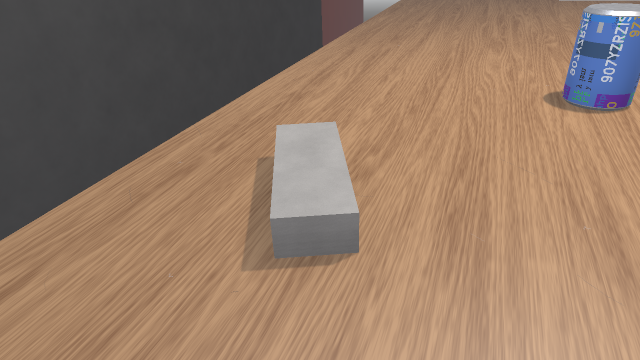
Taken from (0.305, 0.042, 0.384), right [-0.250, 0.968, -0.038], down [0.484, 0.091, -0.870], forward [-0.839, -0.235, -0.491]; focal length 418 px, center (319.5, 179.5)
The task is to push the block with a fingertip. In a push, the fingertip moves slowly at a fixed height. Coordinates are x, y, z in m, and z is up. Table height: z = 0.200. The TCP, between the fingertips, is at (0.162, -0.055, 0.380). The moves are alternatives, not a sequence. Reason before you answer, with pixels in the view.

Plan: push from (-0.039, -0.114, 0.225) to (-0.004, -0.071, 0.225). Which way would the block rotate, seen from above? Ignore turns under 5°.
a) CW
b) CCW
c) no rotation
Center of mass: (310, 177)
Path: (258, 136) to (289, 155)
Looking along the push, its line passes 0.001 m left of the center of mass.
The fingertip meets that side 57° from head-on, so it slides along it, and the force ends up left of the center of mass.
That turns it clockwise.
Answer: a

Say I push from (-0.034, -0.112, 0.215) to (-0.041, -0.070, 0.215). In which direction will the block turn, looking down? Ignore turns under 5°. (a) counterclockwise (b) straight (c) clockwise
Center of mass: (310, 177)
Path: (259, 147) to (303, 148)
Looking along the push, its line passes 0.060 m left of the center of mass.
Pushing on the left turns it clockwise.
Answer: c

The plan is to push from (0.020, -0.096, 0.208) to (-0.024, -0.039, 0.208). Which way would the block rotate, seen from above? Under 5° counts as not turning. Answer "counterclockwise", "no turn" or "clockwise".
Center of mass: (310, 177)
Path: (254, 183) to (331, 165)
Looking along the push, its line passes 0.027 m left of the center of mass.
Pushing on the left turns it clockwise.
Answer: clockwise

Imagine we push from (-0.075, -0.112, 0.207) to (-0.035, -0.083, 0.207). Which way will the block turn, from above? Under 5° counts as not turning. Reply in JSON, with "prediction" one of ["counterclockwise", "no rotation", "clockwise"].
Center of mass: (310, 177)
Path: (275, 138) to (288, 157)
The line of the push goes through the center of mass.
That leaves almost no lever to turn it.
Answer: {"prediction": "no rotation"}
